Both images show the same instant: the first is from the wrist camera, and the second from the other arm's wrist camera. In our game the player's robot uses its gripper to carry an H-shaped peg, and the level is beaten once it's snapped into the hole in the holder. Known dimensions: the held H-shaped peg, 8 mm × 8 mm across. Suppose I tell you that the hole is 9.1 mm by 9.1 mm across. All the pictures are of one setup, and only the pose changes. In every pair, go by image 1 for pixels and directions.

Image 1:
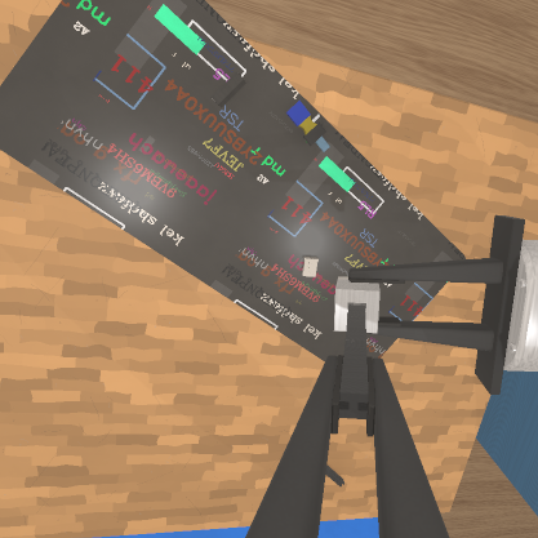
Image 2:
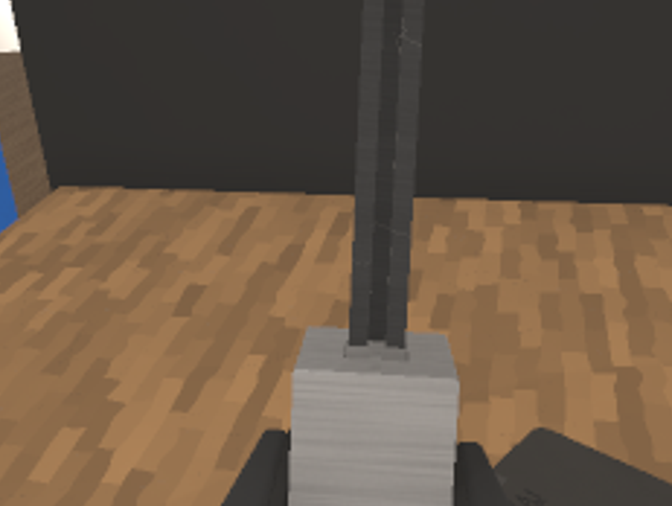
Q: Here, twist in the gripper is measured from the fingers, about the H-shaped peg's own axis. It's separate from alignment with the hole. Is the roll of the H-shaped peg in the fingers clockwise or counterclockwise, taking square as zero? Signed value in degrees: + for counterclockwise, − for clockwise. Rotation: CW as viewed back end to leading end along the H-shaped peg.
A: 0

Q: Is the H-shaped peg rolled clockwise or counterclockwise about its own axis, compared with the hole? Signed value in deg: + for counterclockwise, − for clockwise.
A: 0
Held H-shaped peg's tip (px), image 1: (356, 312)

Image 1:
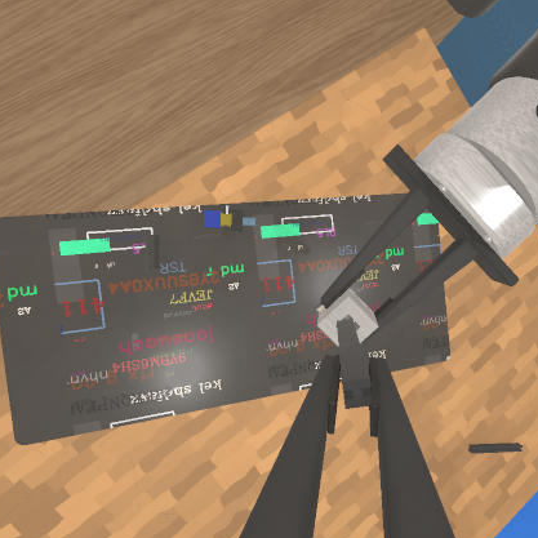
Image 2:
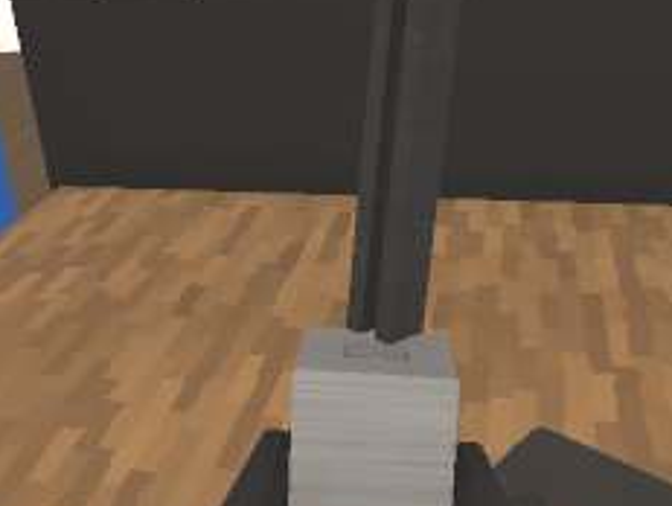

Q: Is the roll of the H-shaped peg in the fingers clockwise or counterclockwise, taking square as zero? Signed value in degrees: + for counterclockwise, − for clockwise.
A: +10

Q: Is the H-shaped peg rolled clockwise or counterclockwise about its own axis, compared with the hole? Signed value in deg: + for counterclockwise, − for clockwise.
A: -37
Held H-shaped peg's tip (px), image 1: (345, 327)

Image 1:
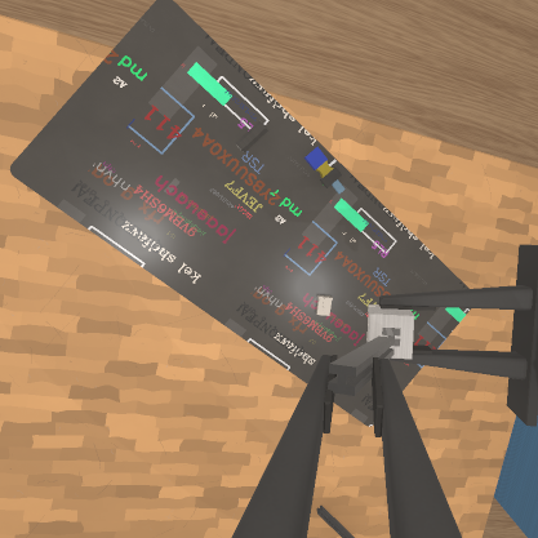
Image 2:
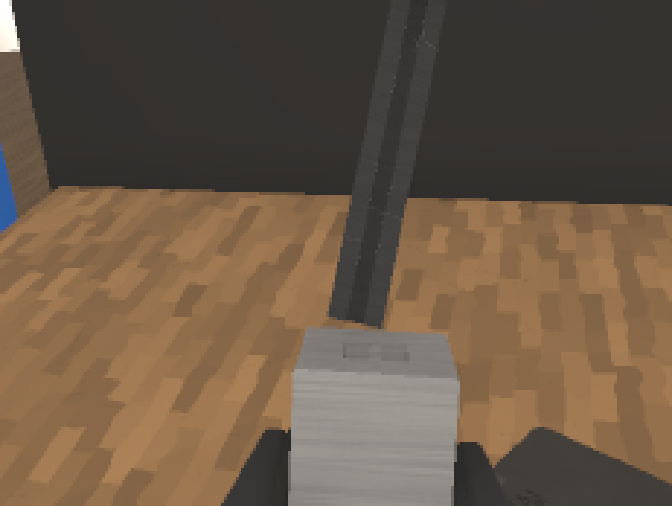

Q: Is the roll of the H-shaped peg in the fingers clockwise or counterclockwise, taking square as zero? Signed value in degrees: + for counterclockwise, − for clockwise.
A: -1

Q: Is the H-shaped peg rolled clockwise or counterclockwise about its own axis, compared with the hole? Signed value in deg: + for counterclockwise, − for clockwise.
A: 0
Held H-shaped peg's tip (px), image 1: (386, 345)

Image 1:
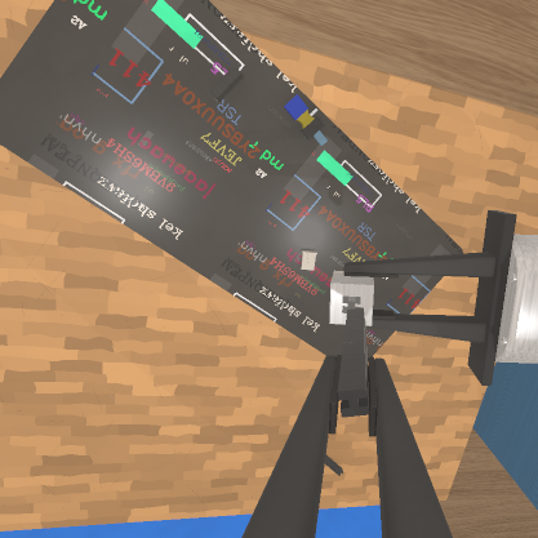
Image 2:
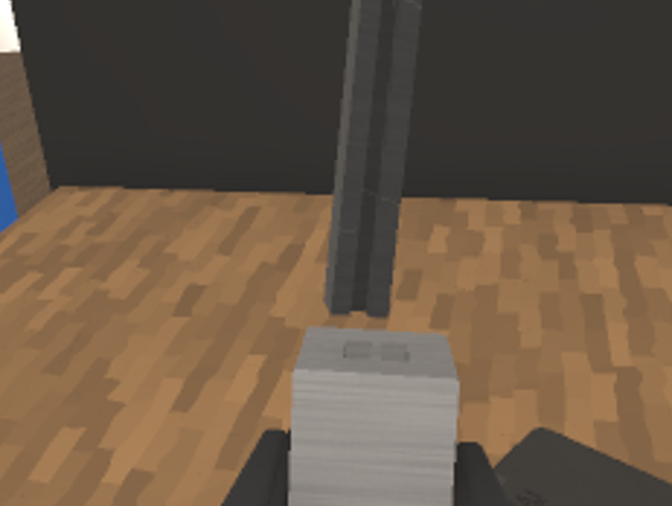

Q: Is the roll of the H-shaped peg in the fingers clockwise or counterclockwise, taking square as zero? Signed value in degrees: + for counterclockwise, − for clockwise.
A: +11

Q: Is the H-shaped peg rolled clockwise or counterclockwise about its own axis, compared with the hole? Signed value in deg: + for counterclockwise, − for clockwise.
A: +11
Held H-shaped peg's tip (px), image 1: (356, 316)

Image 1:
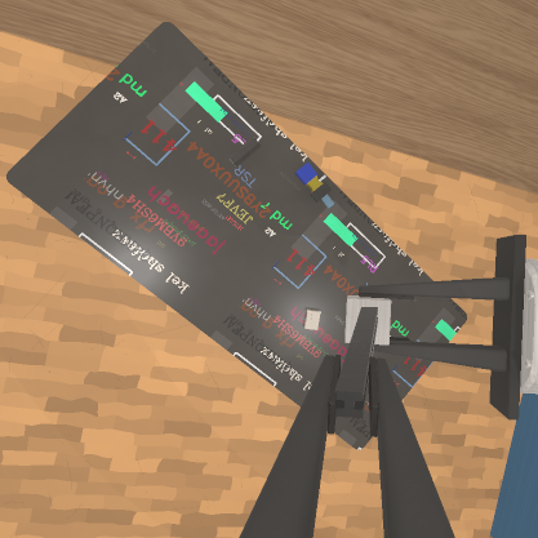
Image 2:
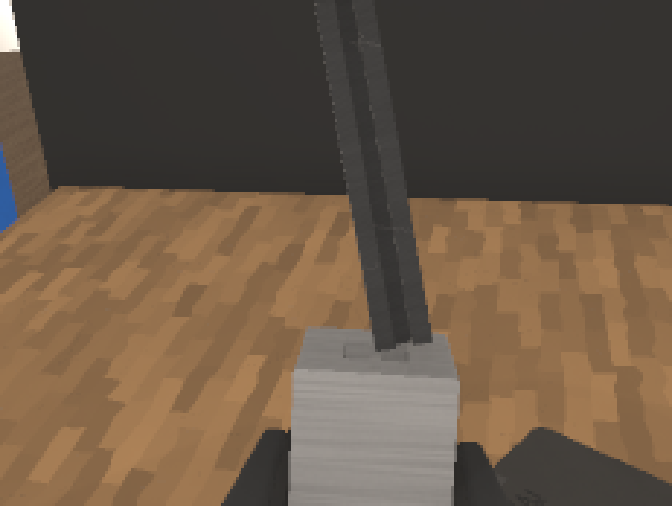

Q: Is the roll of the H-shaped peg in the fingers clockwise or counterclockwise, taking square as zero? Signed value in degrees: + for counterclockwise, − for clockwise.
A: +4

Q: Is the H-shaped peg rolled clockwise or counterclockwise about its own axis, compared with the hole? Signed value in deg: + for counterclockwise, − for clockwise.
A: +3
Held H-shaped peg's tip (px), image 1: (369, 314)

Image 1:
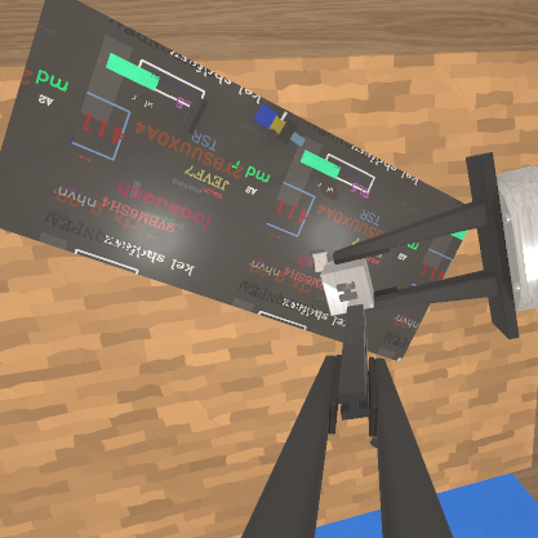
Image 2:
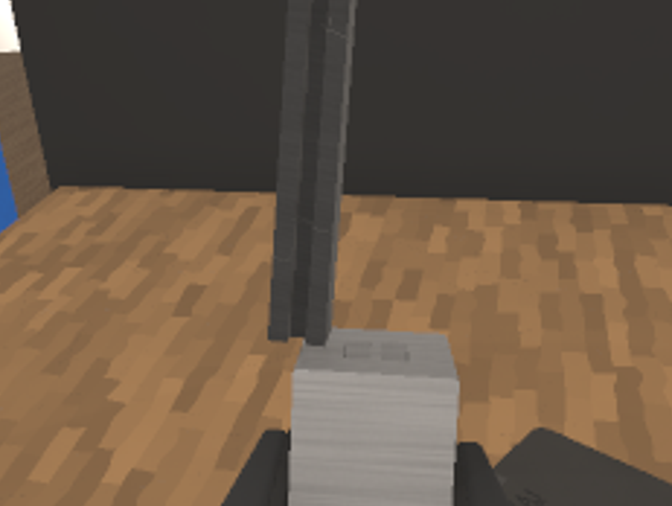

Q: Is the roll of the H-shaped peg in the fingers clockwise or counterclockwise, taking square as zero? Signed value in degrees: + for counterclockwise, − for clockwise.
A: +13

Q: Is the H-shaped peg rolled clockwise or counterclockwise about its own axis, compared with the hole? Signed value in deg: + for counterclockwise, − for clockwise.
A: -3
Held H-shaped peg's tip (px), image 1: (356, 312)
